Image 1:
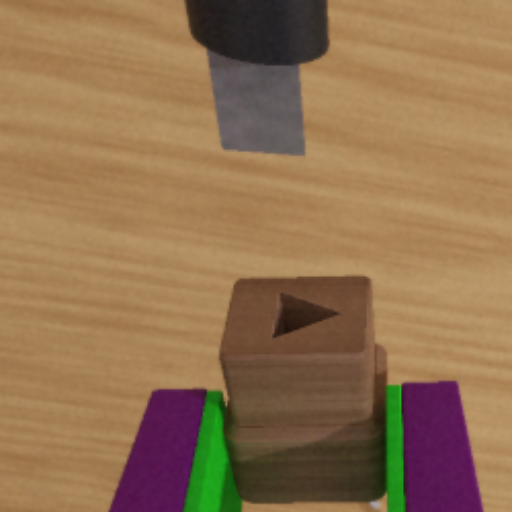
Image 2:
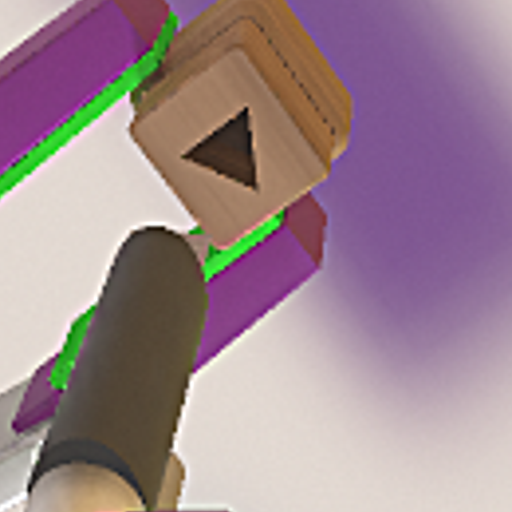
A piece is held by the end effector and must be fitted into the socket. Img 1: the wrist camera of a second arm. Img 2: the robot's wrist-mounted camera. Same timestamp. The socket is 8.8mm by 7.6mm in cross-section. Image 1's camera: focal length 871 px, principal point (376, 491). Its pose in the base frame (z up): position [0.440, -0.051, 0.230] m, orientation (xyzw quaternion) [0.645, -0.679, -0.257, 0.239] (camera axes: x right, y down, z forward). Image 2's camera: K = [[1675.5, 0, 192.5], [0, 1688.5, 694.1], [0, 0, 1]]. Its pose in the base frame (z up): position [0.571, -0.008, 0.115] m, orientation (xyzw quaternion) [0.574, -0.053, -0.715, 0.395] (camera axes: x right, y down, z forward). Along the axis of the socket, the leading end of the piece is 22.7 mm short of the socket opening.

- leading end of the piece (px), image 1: (269, 140)
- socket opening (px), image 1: (297, 313)
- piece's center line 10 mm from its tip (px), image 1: (257, 28)
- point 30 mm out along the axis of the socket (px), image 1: (262, 39)
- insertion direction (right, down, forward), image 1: [0.04, 0.66, 0.75]
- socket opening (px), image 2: (228, 151)
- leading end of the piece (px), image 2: (172, 254)
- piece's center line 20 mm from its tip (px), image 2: (140, 351)
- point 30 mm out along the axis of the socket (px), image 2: (196, 257)
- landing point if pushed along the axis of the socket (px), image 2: (199, 175)
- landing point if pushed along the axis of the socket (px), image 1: (295, 335)
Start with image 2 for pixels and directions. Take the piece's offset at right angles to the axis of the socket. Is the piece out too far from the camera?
Yes
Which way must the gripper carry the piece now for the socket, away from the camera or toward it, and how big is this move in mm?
Toward the camera, 3.4 mm.
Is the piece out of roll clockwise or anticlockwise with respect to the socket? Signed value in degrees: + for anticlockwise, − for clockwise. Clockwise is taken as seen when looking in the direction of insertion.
-38
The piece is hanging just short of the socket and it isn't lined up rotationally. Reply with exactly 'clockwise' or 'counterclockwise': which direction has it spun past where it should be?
clockwise
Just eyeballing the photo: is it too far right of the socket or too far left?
It's too far left.
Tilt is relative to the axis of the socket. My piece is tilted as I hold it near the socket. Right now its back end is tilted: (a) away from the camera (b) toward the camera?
a
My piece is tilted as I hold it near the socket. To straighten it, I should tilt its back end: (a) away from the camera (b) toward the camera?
b
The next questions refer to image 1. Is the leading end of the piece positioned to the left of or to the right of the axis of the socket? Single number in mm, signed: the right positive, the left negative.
-0.6
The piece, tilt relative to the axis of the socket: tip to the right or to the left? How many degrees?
2° left
